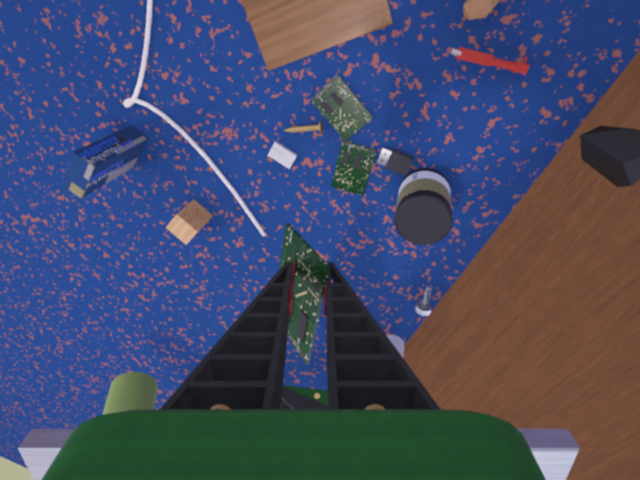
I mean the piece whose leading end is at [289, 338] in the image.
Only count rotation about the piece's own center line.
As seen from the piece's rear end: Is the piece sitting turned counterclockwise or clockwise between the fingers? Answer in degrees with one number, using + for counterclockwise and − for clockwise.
30
